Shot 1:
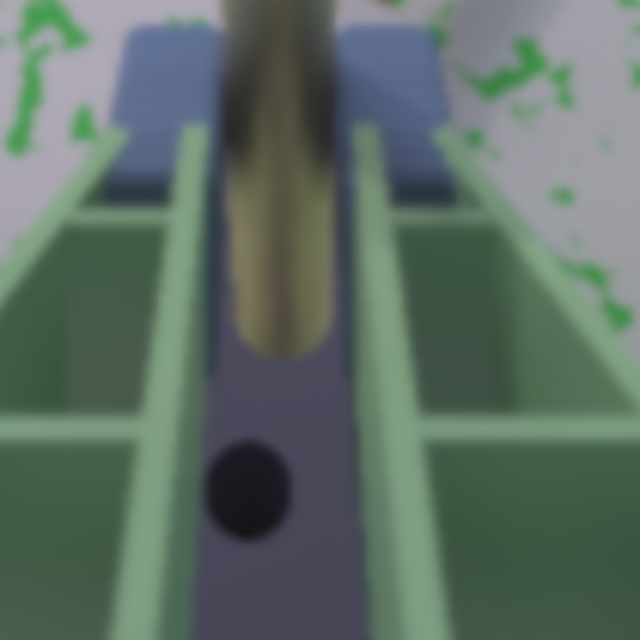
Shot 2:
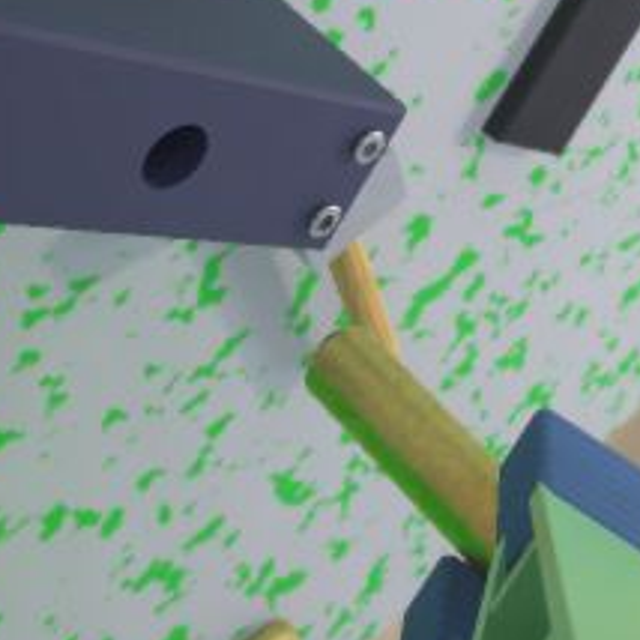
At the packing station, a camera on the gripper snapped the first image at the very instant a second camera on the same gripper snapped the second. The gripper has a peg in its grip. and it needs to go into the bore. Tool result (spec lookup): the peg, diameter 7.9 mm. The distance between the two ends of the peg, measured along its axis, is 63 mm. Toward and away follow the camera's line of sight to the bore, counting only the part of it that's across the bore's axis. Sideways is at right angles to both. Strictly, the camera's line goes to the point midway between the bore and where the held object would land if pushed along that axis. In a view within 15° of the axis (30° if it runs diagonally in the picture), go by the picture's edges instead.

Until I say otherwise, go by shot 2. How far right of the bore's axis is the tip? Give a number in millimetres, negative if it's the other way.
-2.2

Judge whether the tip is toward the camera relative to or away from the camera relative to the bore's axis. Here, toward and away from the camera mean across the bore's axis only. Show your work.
Shot 2: tip at [330, 352], bore at [175, 157]
Shot 1: tip at [283, 315], bore at [248, 490]
Let g be the gap along the axis, d the offset away from shot 2's camera, and s the offset to the right in shot 2
s ≈ -2.2 mm
In shot 2 it looks 24.3 mm out along the axis: 0.78 g + 0.62 d = 24.3
In shot 1 it looks 11.8 mm out along the axis: 0.35 g + 0.85 d + 0.38 s = 11.8
Solving: g = 28.7 mm, d = 3.0 mm
=> away

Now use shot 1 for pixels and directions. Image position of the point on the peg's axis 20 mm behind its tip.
[281, 189]

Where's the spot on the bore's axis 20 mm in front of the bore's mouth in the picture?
[245, 389]

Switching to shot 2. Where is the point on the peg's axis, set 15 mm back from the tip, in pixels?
[429, 454]

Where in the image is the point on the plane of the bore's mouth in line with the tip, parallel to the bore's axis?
[171, 183]

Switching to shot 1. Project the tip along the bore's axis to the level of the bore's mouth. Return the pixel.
[282, 466]

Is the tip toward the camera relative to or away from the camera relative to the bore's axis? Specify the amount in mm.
away, 1.9 mm

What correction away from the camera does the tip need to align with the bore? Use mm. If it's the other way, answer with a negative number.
-1.9

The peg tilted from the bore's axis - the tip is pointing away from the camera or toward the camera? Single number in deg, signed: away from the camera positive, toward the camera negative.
0

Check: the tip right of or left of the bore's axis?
right

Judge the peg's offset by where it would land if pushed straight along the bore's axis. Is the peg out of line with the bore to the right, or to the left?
right
